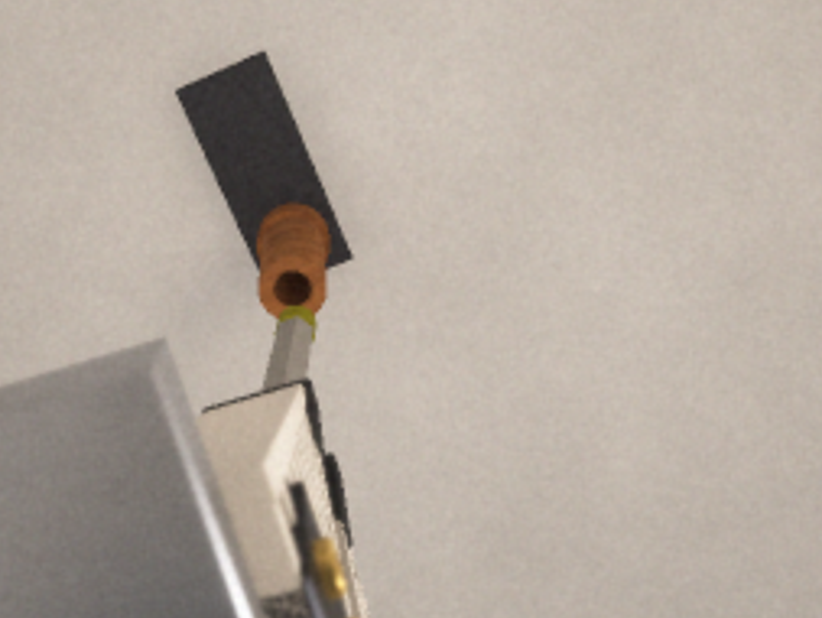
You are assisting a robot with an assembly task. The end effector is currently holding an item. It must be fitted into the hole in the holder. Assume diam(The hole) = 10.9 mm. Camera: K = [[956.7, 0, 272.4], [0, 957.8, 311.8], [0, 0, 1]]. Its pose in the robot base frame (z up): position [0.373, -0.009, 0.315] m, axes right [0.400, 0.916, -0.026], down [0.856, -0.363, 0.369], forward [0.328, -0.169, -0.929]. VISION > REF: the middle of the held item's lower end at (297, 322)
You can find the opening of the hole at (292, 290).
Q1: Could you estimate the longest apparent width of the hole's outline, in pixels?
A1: 38 px
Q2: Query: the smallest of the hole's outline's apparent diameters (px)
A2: 35 px
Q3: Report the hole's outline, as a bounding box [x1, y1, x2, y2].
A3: [273, 272, 311, 307]
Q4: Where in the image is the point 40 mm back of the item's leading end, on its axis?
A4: (286, 376)
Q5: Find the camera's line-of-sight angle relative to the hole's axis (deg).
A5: 20 deg
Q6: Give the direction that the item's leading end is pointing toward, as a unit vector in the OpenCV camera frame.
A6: [0.08, -0.29, 0.95]
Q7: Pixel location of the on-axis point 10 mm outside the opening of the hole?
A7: (292, 302)
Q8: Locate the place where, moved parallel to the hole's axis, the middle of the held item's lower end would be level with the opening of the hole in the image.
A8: (297, 288)
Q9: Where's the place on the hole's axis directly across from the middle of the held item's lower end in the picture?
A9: (291, 324)
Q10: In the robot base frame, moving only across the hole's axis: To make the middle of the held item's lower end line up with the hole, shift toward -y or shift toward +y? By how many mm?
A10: -y, 1.5 mm
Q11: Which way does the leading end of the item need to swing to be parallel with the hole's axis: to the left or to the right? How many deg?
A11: Left, 3 deg
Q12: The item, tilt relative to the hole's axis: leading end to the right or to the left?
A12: Right
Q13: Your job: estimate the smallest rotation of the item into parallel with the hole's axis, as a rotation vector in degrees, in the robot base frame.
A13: [-1, 6, 0]
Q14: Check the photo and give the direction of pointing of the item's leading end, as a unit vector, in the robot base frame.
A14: [0.10, 0.02, -0.99]
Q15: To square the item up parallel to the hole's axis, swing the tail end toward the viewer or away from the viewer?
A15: Away
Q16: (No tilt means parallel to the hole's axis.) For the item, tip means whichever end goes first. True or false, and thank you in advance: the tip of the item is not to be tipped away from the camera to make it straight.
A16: True
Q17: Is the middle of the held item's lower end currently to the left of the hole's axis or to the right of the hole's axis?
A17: Right
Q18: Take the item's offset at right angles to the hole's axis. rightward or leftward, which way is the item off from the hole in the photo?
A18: rightward
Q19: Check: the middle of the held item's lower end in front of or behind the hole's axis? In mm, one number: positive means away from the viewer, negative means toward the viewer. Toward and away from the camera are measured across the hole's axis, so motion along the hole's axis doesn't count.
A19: -0.6
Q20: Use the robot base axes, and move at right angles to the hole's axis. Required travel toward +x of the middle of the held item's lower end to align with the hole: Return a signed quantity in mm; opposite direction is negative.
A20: 0.0
